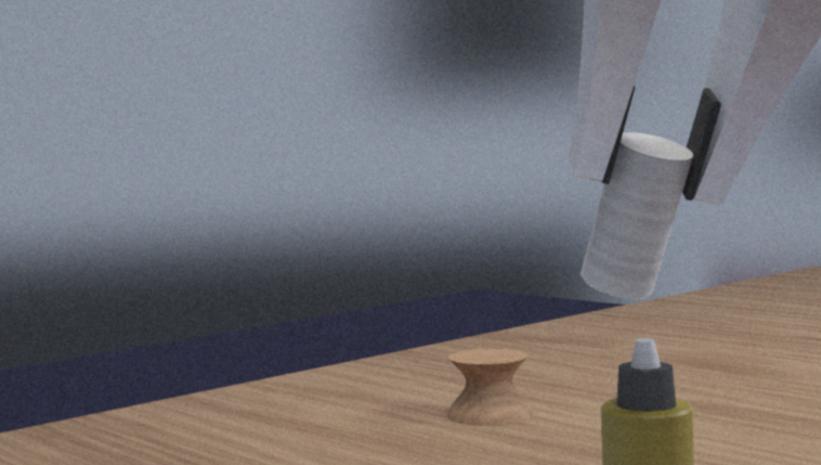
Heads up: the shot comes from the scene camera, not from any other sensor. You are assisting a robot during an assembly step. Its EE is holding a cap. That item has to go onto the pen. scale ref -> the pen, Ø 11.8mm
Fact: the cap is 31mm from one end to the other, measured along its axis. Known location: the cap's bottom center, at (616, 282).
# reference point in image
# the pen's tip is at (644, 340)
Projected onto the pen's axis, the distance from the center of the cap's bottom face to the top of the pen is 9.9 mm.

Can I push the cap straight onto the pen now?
No. Tilt the cap's back end 15.7° to the left and 15.2° away from the viewer, pivoting on its bottom. Move the cap 5.5 mm to the right and 13.4 mm toward the viewer. Then push it straight on.
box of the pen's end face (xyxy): [635, 338, 653, 341]
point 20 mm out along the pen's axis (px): (642, 240)
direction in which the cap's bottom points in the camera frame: [-0.18, 0.91, 0.37]
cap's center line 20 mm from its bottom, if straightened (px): (614, 188)
